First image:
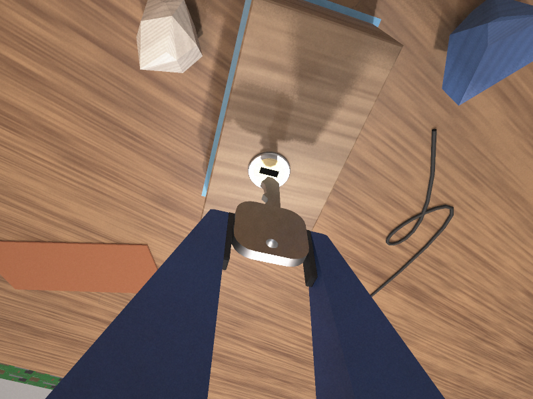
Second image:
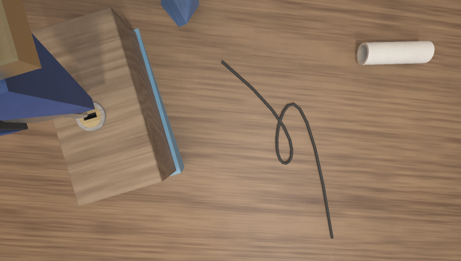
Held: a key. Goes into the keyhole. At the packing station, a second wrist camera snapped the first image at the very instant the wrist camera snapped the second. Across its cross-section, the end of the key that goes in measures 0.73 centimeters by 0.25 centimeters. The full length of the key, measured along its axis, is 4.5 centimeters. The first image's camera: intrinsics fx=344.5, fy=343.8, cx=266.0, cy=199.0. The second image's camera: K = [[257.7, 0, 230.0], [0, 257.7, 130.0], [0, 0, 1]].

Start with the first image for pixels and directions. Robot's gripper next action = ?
It's lined up and straight, so slide it straight in.
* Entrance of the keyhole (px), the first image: [269, 172]
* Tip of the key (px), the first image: [269, 179]
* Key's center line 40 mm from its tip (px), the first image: [270, 247]
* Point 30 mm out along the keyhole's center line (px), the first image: [269, 216]
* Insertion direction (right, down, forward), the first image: [0.00, -0.59, 0.81]
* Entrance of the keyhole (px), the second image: [90, 116]
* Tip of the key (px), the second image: [84, 115]
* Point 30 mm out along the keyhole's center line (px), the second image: [56, 113]
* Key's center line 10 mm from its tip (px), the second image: [73, 114]
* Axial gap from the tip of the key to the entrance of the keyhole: 6.1 mm
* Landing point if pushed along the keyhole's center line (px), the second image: [89, 116]
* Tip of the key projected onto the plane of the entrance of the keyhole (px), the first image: [269, 171]
